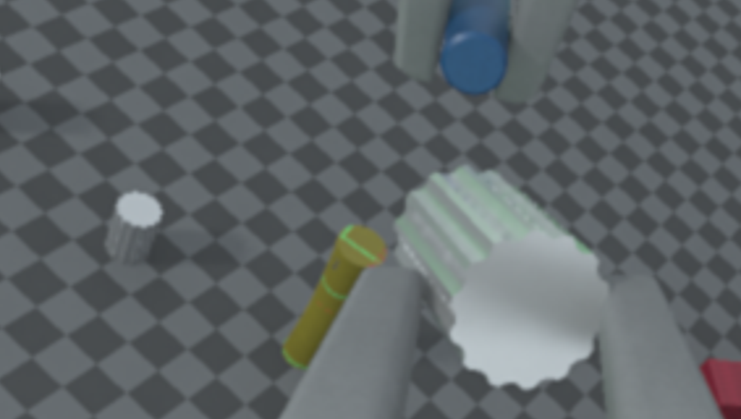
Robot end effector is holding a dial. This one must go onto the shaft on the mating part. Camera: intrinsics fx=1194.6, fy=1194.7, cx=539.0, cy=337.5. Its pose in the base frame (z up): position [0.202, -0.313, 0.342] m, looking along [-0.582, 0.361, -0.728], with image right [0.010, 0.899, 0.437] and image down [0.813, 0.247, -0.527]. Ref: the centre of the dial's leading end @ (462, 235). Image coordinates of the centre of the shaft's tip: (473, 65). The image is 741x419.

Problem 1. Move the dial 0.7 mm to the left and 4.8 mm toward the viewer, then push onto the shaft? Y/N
No. Swing the dial's rear end 17° to the left and 14° away from the viewer, pivoting on its leading end. Then make that move, and guide it straight on.
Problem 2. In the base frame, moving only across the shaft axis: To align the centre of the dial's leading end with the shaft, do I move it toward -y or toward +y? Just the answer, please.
-y
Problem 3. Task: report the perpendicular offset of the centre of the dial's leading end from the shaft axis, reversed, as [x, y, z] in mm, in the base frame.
[-1.6, -2.1, 4.1]
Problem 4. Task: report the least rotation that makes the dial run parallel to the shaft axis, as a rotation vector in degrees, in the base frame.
[6, 18, -11]
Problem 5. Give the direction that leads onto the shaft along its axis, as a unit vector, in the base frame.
[-0.94, 0.15, -0.30]
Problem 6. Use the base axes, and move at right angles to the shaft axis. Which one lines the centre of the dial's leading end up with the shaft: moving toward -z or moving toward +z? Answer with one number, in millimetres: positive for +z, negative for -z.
4.1
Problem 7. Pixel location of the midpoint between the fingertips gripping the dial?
(510, 290)
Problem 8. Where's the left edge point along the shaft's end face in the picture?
(444, 62)
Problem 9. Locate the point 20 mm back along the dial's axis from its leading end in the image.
(525, 305)
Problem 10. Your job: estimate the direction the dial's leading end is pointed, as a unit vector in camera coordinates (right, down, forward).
[-0.33, -0.38, 0.87]
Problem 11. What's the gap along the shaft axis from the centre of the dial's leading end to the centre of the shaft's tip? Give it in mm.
32.7 mm
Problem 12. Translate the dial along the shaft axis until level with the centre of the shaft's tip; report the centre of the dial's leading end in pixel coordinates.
(475, 103)
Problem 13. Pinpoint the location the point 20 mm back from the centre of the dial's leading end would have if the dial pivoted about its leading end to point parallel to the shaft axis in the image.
(451, 349)
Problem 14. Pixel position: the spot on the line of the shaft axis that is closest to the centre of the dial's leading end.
(460, 192)
